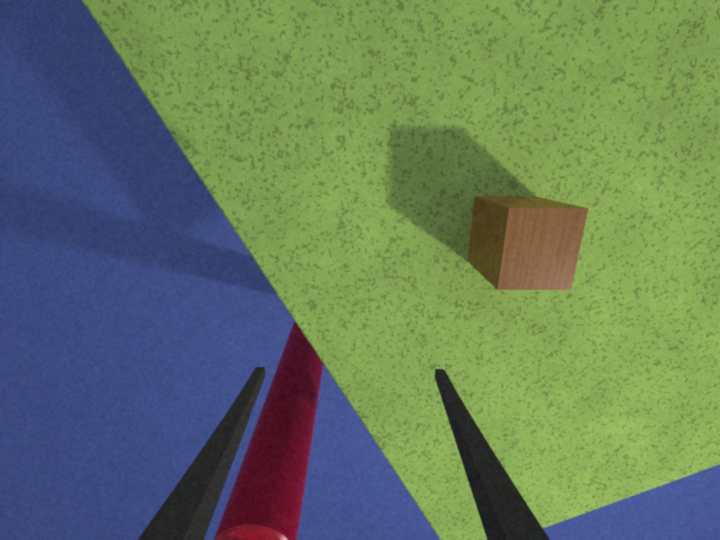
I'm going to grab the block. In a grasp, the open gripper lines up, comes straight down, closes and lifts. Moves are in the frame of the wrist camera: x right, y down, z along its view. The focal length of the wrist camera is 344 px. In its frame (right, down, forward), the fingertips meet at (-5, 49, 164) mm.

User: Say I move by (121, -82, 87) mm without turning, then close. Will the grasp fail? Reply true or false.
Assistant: false

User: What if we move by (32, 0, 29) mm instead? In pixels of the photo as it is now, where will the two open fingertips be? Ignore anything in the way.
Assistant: (336, 355) and (479, 357)

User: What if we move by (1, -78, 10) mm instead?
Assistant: (273, 210) and (433, 213)

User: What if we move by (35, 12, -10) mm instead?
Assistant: (337, 403) and (517, 404)

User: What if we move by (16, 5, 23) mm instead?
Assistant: (306, 366) and (455, 368)
